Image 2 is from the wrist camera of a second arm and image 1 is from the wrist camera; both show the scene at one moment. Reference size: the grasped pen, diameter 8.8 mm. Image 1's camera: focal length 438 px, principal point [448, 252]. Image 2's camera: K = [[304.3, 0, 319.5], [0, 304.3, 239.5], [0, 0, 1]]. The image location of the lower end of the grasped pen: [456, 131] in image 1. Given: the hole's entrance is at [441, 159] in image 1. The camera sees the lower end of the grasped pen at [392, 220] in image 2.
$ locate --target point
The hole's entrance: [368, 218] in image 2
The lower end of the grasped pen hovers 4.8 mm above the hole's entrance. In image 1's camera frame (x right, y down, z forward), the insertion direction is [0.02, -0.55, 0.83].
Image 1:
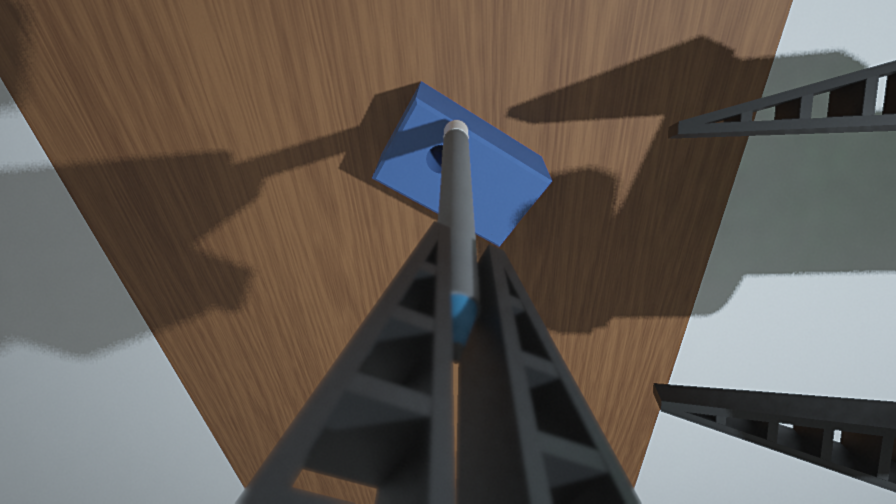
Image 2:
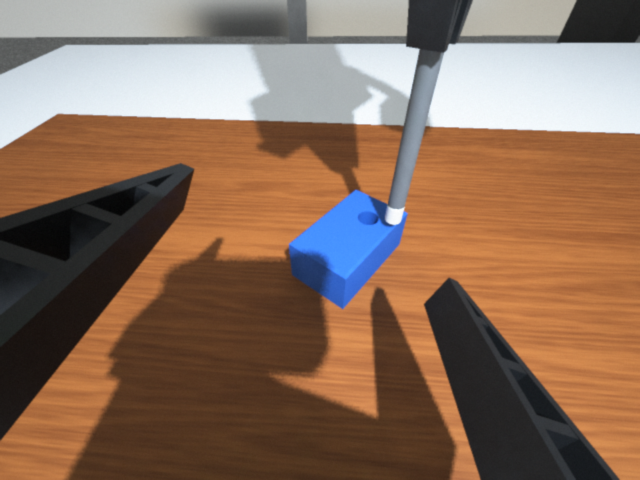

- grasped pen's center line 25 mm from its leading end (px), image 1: [456, 155]
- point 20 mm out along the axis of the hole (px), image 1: [439, 180]
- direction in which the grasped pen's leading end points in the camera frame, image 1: [0.02, -0.55, 0.83]
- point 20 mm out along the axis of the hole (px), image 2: [372, 189]
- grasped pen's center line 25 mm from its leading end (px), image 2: [401, 182]
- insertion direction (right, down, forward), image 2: [0.00, 0.70, 0.71]
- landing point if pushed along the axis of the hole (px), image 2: [391, 226]
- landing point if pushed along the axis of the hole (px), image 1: [456, 126]
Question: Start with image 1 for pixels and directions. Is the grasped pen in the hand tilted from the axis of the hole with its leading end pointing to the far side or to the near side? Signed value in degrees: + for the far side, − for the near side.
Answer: 0
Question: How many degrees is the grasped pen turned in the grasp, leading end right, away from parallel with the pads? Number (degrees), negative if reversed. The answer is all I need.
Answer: 0
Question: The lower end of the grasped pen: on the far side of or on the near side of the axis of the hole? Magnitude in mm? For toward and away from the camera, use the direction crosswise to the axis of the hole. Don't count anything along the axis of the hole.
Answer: 13.4 mm to the near side
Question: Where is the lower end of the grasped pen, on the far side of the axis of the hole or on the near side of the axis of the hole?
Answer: near side
